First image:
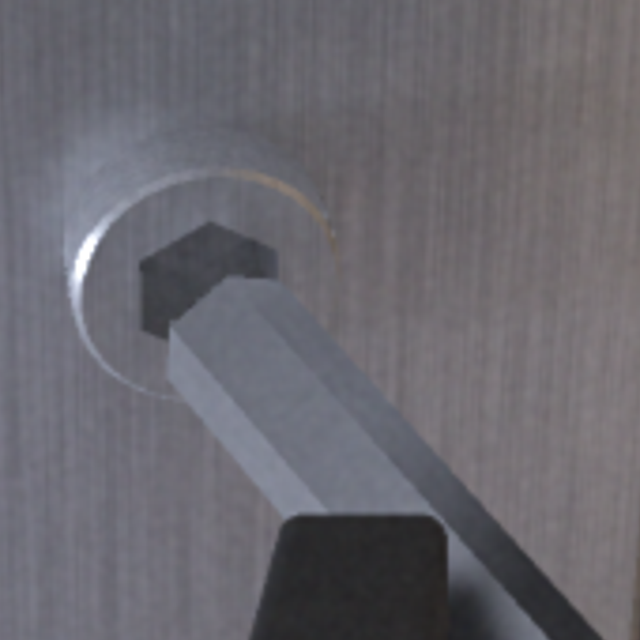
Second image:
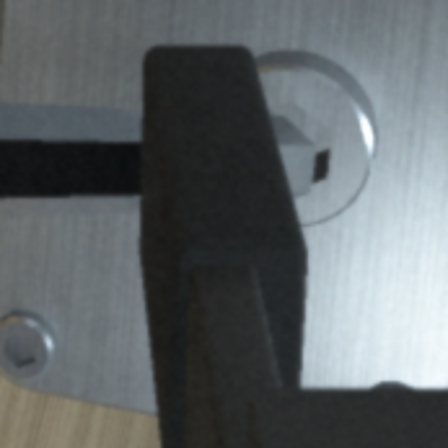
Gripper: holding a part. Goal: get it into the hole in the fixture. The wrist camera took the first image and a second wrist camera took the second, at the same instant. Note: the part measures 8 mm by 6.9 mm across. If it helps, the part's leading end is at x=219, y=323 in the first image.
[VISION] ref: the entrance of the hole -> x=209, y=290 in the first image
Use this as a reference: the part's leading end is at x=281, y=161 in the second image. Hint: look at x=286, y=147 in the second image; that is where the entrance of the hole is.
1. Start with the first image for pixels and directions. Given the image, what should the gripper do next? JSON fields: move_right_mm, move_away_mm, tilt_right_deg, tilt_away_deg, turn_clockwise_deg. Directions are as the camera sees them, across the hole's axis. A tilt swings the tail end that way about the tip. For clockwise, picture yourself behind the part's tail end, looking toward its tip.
{"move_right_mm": 0.0, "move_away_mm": 0.0, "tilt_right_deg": -20, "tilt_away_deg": -20, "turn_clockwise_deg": 3}
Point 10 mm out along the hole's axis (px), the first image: x=236, y=385
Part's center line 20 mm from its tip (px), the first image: x=432, y=569
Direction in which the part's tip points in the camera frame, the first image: [-0.61, -0.58, 0.54]
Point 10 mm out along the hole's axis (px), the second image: x=271, y=185
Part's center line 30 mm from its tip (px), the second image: x=74, y=160
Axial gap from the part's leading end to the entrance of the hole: 3.7 mm
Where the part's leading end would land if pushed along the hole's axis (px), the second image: x=286, y=148
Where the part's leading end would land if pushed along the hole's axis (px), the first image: x=210, y=289
